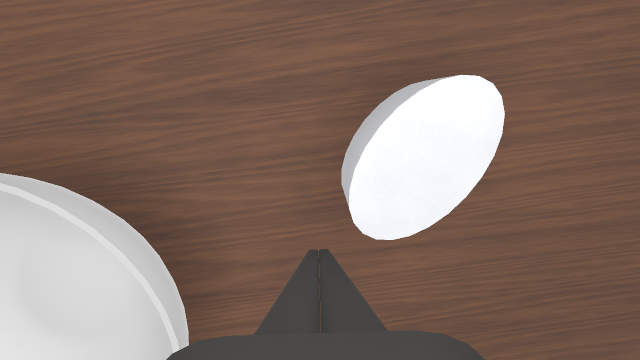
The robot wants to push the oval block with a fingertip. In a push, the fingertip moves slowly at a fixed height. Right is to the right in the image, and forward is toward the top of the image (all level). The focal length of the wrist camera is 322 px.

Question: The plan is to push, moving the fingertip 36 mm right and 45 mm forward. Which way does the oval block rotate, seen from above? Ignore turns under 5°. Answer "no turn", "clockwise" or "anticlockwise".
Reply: no turn

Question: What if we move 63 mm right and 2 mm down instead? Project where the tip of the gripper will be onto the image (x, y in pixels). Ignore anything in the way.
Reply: (434, 258)

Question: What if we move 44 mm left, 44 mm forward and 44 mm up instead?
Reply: (201, 211)

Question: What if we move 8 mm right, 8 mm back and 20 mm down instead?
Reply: (332, 256)
